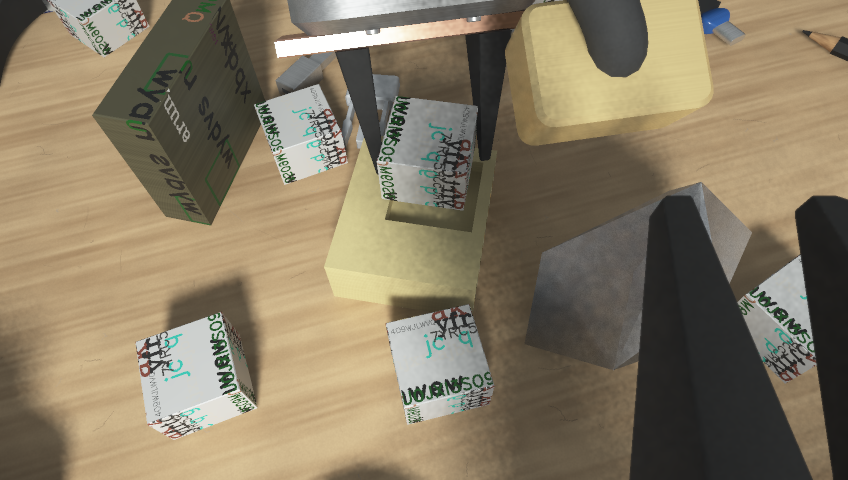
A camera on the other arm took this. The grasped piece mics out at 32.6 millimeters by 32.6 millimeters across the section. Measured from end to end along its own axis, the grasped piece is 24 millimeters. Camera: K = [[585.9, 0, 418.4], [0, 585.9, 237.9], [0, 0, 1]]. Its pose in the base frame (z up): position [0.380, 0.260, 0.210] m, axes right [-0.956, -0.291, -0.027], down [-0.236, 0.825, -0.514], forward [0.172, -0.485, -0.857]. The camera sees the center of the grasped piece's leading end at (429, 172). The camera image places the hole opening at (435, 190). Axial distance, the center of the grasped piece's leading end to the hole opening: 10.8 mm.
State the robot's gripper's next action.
Shift the grasped piece 2 mm to the right and 1 mm toward the viewer. Then guide it straight in.
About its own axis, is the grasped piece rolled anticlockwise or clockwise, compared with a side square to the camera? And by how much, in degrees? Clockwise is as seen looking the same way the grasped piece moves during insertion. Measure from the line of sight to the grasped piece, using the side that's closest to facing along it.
Clockwise, 11°
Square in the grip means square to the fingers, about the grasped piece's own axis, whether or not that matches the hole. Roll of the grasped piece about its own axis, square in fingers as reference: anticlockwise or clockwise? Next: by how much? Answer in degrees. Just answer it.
Clockwise, 19°
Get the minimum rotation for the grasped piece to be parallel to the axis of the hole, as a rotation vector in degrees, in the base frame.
[0, 0, 0]
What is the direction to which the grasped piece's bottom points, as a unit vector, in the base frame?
[0.00, -0.01, -1.00]
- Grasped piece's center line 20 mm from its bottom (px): (429, 140)
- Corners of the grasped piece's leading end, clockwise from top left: (398, 136), (475, 146), (463, 211), (381, 199)
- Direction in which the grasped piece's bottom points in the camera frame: [0.02, 0.51, 0.86]
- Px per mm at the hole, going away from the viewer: 1.9
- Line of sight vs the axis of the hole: 36°
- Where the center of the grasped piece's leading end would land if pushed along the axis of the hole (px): (430, 187)
